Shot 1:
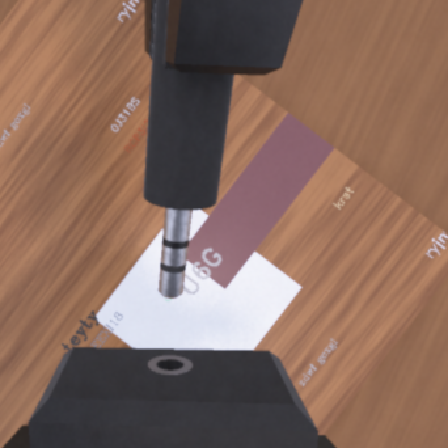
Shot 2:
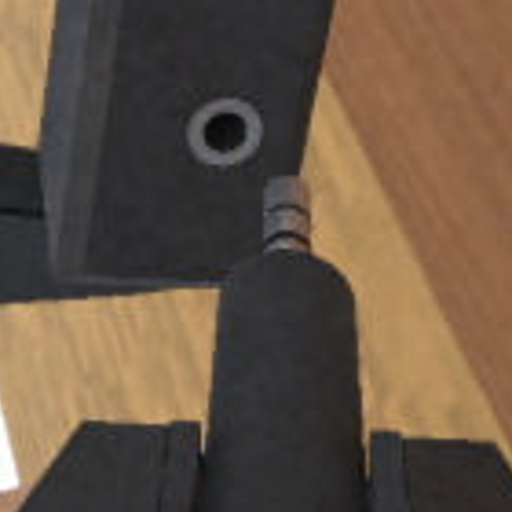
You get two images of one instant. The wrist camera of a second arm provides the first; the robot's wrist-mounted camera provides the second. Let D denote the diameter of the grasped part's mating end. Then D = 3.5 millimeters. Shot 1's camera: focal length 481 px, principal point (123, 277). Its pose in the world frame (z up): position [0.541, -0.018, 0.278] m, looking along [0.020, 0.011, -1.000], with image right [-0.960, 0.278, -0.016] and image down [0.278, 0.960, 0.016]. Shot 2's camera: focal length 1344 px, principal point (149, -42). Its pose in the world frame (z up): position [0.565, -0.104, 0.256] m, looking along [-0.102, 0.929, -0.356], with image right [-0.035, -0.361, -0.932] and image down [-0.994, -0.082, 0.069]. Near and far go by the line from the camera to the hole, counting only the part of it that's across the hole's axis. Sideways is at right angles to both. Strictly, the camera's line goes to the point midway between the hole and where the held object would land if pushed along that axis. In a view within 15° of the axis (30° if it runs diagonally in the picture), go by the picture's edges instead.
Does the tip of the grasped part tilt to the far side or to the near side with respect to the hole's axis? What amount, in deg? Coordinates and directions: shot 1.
13° to the far side
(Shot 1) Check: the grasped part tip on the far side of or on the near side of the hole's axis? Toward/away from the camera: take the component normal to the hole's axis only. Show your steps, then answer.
Shot 1: tip at (170, 294), hole at (170, 364)
Shot 2: tip at (288, 191), hole at (225, 132)
Let g be the gap along the axis, d the offset away from shot 1's camera, and s the offset to the right in shot 1
s ≈ 0.0 mm
In shot 1 it looks 9.7 mm out along the axis: 0.91 g + 0.42 d = 9.7
In shot 2 it looks 2.8 mm across the axis (right is positive): 0.88 d - 0.48 s = 2.8
Solving: g = 9.2 mm, d = 3.2 mm
Answer: far side
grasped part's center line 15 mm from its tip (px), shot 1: (180, 190)
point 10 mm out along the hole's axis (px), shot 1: (170, 295)
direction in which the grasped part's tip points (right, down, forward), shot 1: [-0.04, 0.89, 0.46]
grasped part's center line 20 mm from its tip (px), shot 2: (285, 367)
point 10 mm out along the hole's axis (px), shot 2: (249, 194)
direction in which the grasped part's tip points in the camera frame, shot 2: [0.10, -0.39, 0.91]
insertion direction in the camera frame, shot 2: [-0.13, -0.35, 0.93]
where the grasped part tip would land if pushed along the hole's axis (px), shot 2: (262, 134)
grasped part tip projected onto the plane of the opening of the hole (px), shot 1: (170, 355)
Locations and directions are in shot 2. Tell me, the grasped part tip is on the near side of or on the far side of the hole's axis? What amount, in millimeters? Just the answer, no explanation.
1.6 mm to the far side
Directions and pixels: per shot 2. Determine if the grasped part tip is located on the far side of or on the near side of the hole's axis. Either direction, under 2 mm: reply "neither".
neither
